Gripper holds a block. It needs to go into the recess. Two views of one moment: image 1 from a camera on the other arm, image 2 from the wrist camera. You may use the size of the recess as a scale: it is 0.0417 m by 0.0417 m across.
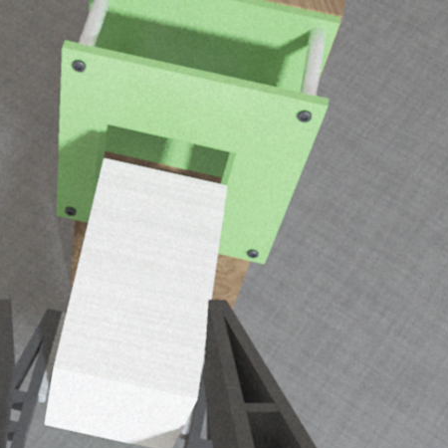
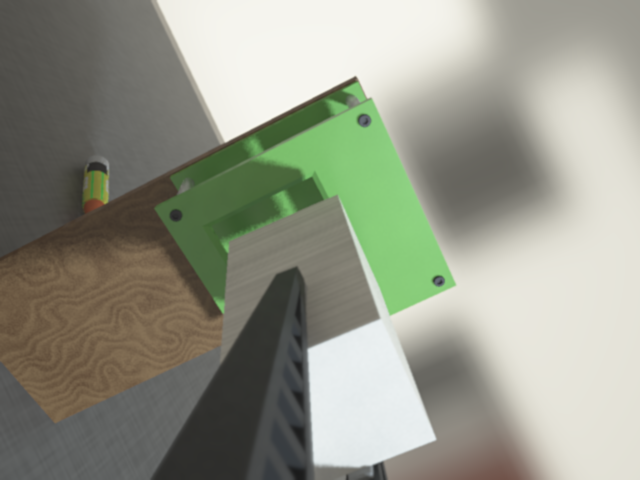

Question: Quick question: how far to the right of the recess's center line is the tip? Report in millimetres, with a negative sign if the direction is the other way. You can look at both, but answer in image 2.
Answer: 6.5
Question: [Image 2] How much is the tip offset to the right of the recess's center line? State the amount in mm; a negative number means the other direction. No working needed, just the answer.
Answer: 6.5
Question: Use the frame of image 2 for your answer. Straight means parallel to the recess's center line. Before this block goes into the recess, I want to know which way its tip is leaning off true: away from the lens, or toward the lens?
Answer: Toward the lens
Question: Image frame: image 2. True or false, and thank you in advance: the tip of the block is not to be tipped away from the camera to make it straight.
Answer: False
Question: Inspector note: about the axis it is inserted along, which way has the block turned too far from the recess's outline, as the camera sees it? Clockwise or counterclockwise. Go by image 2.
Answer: clockwise
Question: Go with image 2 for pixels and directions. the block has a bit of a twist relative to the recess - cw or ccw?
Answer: cw
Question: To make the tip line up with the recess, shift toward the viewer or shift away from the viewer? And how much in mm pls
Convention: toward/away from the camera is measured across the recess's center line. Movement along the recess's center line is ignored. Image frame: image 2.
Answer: Away, 1.4 mm
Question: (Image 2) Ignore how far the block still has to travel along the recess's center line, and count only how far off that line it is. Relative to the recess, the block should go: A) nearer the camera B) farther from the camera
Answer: B
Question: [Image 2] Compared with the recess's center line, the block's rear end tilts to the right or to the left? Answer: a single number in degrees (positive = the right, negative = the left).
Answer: 1
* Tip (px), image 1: x=155, y=209
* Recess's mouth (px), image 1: x=159, y=181
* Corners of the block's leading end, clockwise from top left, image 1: x=104, y=158, x=227, y=185, x=200, y=254, x=90, y=230
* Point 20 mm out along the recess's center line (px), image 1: x=148, y=226
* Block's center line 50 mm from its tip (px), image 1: x=130, y=338
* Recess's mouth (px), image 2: x=287, y=249
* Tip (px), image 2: x=306, y=265
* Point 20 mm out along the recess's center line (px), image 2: x=288, y=273
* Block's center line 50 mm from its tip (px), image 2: x=321, y=351
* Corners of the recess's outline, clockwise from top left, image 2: x=209, y=228, x=312, y=177, x=360, y=270, x=264, y=315
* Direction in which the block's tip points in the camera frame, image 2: [-0.10, -0.43, 0.90]
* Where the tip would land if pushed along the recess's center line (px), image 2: x=304, y=245
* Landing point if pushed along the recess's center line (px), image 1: x=165, y=169
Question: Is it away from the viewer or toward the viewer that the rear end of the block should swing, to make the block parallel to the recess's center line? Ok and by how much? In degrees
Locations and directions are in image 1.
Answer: 0°
